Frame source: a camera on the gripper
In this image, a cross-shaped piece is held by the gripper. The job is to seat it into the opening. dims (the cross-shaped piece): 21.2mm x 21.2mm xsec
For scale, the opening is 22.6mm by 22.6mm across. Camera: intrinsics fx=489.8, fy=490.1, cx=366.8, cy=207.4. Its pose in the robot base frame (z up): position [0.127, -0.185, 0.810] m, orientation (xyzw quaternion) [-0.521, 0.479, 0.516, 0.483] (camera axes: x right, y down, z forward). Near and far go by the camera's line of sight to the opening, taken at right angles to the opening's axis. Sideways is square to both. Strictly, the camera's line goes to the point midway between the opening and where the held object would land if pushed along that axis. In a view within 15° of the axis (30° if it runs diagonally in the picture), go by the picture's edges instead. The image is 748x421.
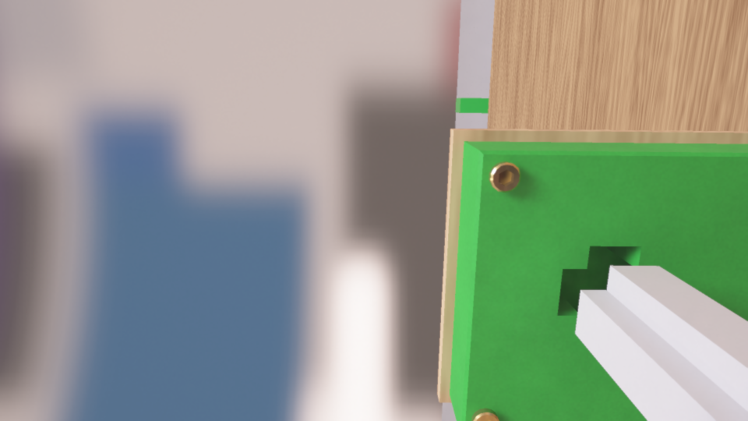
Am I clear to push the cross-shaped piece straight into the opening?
No. Move the cross-shaped piece 0.6 mm up in the image. Then push it straight in.
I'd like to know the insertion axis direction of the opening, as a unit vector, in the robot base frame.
[0.17, 0.99, 0.00]
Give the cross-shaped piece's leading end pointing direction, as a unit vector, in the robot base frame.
[0.17, 0.99, 0.00]
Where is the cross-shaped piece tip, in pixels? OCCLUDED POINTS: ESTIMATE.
[626, 311]
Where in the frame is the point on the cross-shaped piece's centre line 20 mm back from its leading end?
[684, 362]
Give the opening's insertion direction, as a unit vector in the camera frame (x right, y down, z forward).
[0.00, -0.24, 0.97]
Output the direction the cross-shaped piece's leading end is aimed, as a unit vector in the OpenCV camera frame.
[0.00, -0.24, 0.97]
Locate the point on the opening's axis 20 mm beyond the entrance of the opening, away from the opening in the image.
[659, 336]
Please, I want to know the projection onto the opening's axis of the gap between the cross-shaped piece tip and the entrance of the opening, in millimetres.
8.0
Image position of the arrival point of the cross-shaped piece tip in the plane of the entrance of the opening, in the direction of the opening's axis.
[608, 295]
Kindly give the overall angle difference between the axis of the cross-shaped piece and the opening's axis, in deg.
0
